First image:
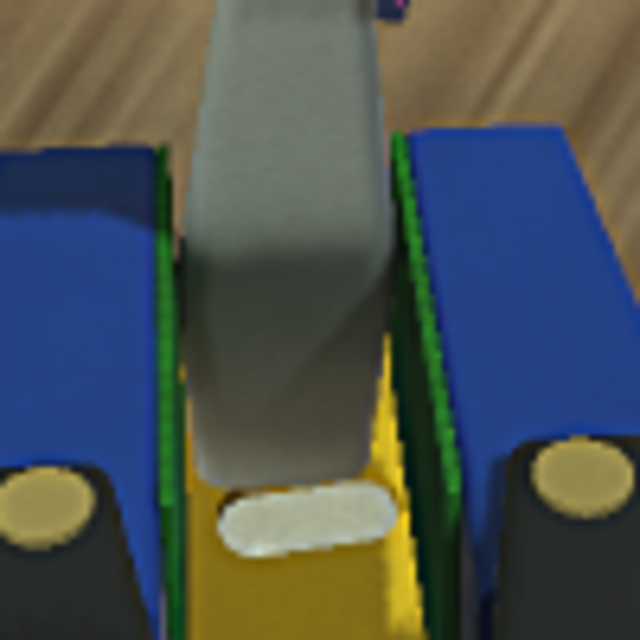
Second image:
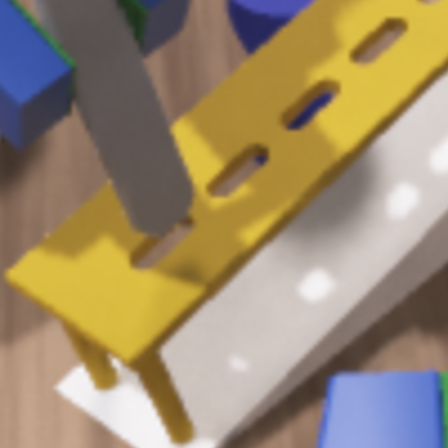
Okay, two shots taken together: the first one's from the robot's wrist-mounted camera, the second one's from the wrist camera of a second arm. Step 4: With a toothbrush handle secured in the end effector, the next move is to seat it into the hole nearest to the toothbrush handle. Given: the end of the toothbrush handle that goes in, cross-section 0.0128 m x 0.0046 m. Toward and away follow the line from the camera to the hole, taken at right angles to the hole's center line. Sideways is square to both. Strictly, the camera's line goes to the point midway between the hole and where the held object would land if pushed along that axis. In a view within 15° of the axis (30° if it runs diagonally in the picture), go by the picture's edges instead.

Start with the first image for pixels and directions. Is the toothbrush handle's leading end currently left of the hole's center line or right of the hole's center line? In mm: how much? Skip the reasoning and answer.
Left, 2 mm

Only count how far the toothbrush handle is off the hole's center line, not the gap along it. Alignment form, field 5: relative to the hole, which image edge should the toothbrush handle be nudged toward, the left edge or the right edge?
Right edge

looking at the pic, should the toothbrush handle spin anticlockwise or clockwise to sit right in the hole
anticlockwise

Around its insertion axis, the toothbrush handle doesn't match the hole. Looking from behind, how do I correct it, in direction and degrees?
Counter-clockwise by 5°

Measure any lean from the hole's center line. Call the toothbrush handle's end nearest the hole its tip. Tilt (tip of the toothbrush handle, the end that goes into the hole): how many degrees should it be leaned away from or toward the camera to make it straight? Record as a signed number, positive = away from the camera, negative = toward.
-3°

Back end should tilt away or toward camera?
away

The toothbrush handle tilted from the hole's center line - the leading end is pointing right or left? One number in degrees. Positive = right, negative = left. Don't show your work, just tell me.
0

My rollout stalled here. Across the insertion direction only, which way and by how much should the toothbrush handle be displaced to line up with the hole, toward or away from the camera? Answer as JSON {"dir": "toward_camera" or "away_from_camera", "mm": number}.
{"dir": "toward_camera", "mm": 2}

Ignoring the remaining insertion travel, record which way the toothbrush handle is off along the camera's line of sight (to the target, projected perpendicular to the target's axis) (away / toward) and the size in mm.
Away, 2 mm
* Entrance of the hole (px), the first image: [308, 511]
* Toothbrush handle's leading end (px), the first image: [281, 468]
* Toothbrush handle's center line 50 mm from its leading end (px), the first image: [288, 224]
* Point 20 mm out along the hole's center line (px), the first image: [312, 424]
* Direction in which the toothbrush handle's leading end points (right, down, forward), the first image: [-0.01, 0.44, 0.90]
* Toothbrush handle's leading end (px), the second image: [170, 222]
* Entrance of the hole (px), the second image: [161, 241]
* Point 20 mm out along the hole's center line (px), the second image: [129, 164]
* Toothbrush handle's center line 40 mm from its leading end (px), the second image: [94, 48]
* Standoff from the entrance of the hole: 5 mm
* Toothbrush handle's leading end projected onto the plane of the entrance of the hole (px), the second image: [177, 240]
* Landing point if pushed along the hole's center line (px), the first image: [281, 488]
